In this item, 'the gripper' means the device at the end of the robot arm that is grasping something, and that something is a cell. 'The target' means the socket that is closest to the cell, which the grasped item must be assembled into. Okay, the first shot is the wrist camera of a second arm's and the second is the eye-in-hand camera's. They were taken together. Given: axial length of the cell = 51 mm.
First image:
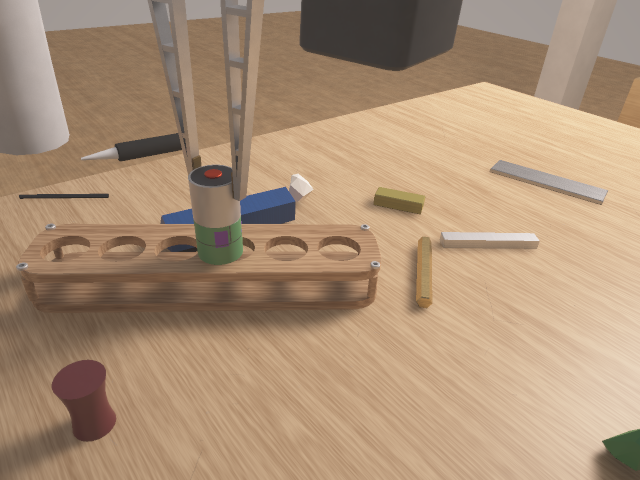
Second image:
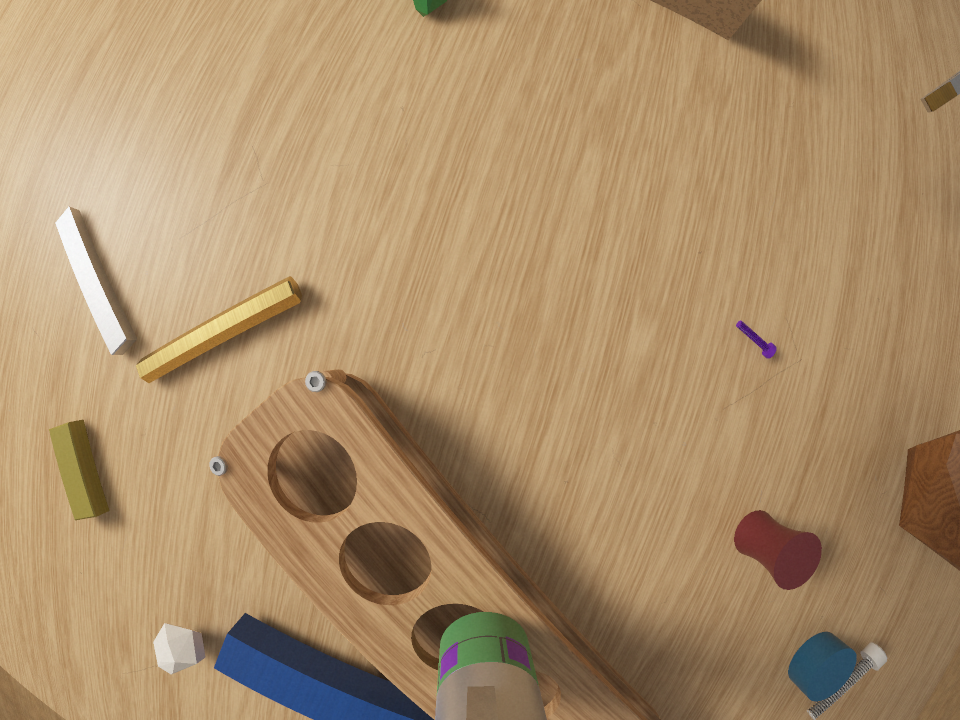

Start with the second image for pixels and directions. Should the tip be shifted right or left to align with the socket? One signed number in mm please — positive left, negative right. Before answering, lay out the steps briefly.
Tip at [484, 647], socket at [456, 640]
Gap along the axis ≈ 1.3 mm
Pushed straight in, it lands at [484, 644]
Its miss has a component of 28.1 px right
Scale that way ≈ 3.39 px/mm
Offset = 28.1 / 3.39 = 8.3 mm
Answer: 8.3
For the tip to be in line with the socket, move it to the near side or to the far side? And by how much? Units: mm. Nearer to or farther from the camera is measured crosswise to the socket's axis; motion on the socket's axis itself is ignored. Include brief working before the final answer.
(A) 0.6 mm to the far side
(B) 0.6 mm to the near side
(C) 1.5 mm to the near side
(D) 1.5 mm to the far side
The second image: tip at [484, 647], socket at [456, 640]
The first image: tip at [220, 251], socket at [232, 248]
Let g be the gap along the axis, d the offset away from the second image's camera, and s the offset to the right in the second image
s ≈ 8.3 mm
In the second image it looks 1.6 mm out along the axis: 0.56 g + 0.83 d - 0.04 s = 1.6
In the first image it looks -1.7 mm out along the axis: 0.82 g + 0.4 d - 0.4 s = -1.7
Solving: g = 1.3 mm, d = 1.5 mm
Answer: C
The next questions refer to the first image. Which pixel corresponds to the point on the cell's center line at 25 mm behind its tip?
[217, 215]
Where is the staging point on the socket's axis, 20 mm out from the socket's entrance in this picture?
[230, 219]
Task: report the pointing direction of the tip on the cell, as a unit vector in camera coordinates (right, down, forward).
[-0.04, 0.82, 0.58]
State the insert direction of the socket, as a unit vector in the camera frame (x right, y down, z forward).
[-0.05, 0.83, 0.56]
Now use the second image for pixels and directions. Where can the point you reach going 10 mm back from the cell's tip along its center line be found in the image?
[485, 666]
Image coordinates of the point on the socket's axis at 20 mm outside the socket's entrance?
[453, 681]
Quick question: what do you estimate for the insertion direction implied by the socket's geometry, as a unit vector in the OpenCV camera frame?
[-0.02, -0.02, 1.00]
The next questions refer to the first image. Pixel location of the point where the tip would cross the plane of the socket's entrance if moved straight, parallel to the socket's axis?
[220, 253]
